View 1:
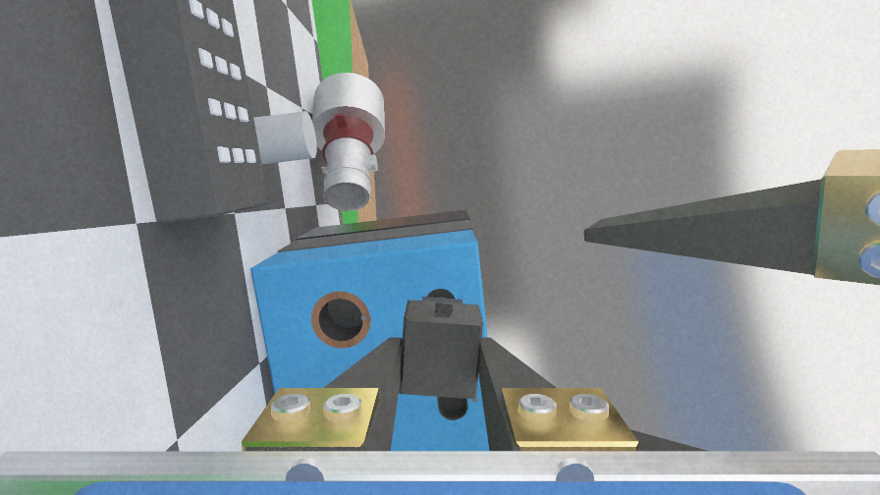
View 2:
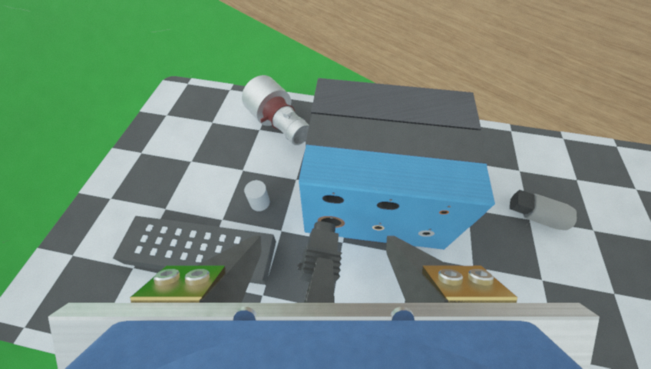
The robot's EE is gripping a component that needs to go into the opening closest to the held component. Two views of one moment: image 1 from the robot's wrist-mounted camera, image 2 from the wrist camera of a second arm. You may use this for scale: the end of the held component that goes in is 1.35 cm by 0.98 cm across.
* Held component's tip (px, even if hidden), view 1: (440, 317)
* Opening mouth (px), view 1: (441, 308)
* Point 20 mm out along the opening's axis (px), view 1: (441, 327)
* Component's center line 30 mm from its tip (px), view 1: (440, 355)
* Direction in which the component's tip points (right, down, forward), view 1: [0.00, -0.18, 0.98]
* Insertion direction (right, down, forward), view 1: [0.00, -0.18, 0.98]
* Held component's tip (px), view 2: (325, 225)
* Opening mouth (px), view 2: (333, 199)
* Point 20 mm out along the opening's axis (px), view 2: (329, 227)
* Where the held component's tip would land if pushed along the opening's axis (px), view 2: (328, 198)
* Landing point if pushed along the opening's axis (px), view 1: (440, 300)

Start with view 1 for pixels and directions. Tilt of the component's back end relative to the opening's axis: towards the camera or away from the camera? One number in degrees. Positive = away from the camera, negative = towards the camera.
0.0

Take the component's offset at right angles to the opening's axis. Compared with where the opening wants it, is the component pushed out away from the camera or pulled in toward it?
Pulled in

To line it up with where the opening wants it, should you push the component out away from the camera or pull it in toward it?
Push out

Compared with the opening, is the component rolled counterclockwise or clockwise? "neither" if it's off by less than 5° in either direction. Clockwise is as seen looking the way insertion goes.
Clockwise

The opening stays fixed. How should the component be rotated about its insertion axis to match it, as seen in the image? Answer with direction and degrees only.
counterclockwise 11.0 degrees
